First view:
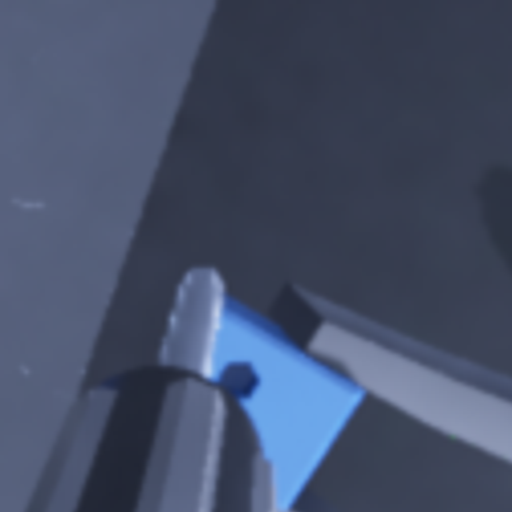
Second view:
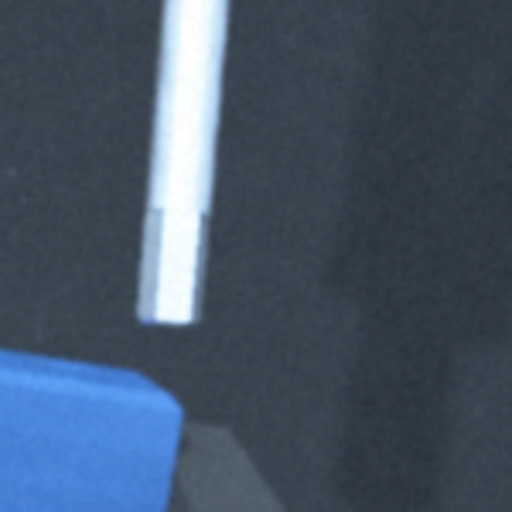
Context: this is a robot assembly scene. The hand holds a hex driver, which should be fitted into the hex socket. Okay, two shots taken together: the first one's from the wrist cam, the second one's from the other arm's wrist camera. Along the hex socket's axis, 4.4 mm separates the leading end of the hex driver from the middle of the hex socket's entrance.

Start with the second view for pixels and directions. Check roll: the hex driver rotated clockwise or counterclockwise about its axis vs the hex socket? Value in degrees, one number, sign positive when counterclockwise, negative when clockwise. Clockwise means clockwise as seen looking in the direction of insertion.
1

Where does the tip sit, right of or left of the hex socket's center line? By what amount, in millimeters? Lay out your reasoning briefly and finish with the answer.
Tip at x=168, y=324, hex socket at x=69, y=366
Gap along the axis ≈ 4.4 mm
Pushed straight in, it lands at x=160, y=373
Its miss has a component of 90.6 px right
Scale that way ≈ 11.66 px/mm
Offset = 90.6 / 11.66 = 7.8 mm
=> 7.8 mm right

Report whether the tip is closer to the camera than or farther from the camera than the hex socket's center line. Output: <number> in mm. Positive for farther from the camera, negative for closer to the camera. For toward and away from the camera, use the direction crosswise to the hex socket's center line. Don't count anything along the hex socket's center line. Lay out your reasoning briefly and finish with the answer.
The second view: tip at x=168, y=324, hex socket at x=69, y=366
The first view: tip at x=202, y=285, hex socket at x=237, y=380
Let g be the gap along the axis, d the offset away from the second view's camera, and s the offset to the right in the second view
s ≈ 7.8 mm
In the second view it looks 5.2 mm out along the axis: 1.0 g + 0.06 d = 5.2
In the first view it looks -13.4 mm out along the axis: 0.22 g - 0.81 d - 0.54 s = -13.4
Solving: g = 4.4 mm, d = 12.6 mm
=> 12.6

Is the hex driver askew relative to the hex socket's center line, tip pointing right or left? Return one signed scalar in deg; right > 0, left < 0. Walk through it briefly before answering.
Tip at x=168, y=324
20 mm back along its center line: x=187, y=100
If it were straight, that would be at x=207, y=100
The difference has a component of 19.6 px left
At about 11.34 px/mm, that's 19.6 / 11.34 = 1.7 mm
Its back end leans asin(1.7 / 20) = 5° that way, so its tip points right
=> 5
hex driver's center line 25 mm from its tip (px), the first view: x=193, y=326
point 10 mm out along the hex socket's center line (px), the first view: x=243, y=396
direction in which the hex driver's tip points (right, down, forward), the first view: [0.13, -0.33, 0.93]
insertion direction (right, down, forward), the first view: [0.04, -0.30, 0.95]
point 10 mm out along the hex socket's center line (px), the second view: x=89, y=246
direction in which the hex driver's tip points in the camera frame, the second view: [-0.08, 1.00, 0.04]
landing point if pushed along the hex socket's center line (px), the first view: x=200, y=280

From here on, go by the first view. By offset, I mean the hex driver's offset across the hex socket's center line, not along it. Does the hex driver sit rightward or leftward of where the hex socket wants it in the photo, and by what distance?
Leftward, 5.5 mm

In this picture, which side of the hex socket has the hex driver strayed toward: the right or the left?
It has strayed toward the left.
